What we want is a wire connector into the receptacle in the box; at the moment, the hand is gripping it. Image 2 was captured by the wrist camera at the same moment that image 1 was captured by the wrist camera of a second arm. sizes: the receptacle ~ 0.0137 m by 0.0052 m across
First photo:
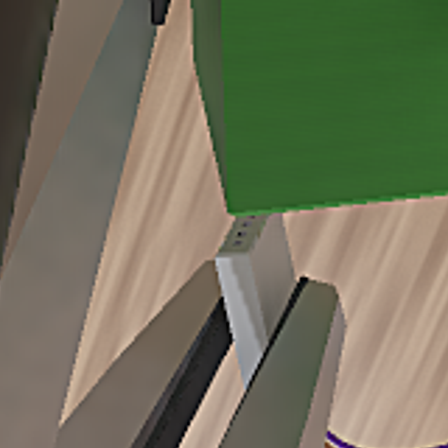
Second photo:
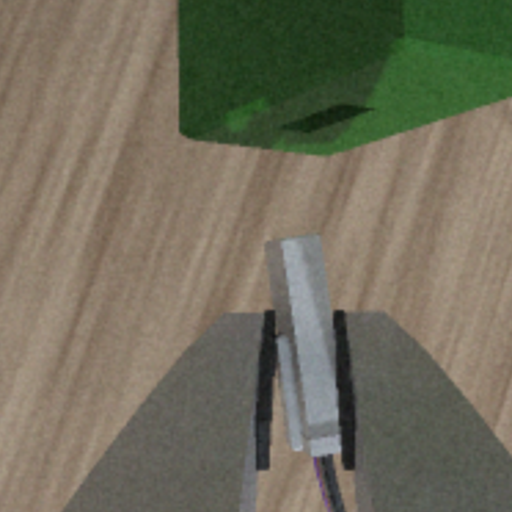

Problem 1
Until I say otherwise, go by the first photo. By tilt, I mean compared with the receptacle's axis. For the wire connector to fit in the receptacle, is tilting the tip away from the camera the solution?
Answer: Yes
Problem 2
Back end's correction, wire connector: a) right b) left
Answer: b
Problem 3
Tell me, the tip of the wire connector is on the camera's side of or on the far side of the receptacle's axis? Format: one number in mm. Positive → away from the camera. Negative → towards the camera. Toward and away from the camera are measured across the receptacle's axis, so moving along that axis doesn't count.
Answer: 0.0
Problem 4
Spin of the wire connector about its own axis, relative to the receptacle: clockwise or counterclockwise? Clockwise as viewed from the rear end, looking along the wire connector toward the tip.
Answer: Counterclockwise
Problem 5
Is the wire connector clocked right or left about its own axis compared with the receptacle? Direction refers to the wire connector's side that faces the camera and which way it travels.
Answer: Left
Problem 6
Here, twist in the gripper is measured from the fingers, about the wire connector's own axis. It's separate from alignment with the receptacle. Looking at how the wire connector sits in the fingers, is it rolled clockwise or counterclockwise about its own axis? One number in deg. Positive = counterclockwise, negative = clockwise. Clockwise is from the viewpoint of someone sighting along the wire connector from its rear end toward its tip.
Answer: -11.1
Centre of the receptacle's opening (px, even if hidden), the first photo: [285, 111]
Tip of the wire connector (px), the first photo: [247, 224]
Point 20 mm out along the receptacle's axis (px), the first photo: [289, 260]
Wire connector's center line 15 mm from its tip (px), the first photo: [269, 326]
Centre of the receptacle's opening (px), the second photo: [324, 118]
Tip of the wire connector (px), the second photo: [290, 237]
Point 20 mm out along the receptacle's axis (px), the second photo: [329, 282]
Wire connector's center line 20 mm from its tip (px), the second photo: [314, 404]
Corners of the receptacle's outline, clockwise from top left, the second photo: [275, 128], [341, 103], [376, 108], [308, 132]
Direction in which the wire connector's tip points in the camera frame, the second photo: [-0.14, -0.99, -0.04]
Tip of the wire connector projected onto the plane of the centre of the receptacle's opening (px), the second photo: [287, 115]
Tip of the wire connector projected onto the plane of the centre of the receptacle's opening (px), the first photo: [243, 112]
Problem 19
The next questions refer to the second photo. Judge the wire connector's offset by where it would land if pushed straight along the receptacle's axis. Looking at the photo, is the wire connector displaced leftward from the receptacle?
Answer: Yes
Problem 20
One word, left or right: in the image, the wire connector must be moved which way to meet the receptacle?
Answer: right
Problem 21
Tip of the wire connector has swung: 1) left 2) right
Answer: 1
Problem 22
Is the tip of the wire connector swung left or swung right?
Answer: It's swung left.
